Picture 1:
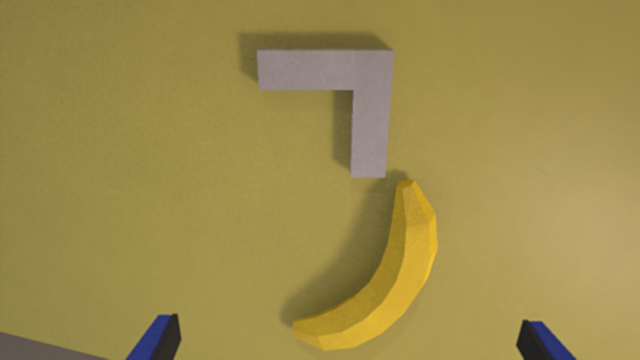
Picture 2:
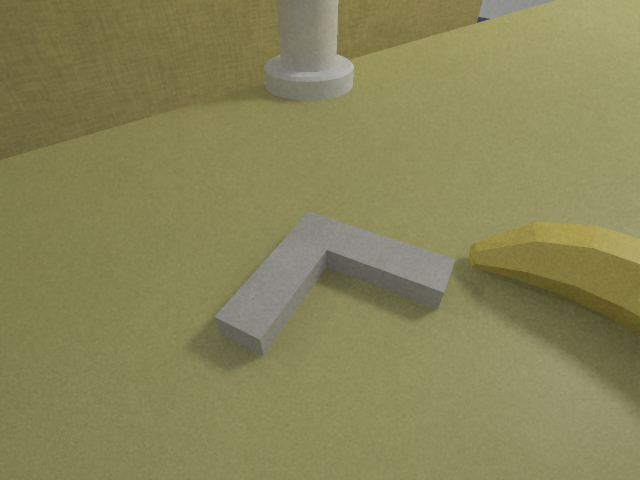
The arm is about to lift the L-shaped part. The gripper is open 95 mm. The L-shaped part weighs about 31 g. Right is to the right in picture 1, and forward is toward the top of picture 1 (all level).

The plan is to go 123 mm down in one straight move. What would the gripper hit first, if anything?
Nothing
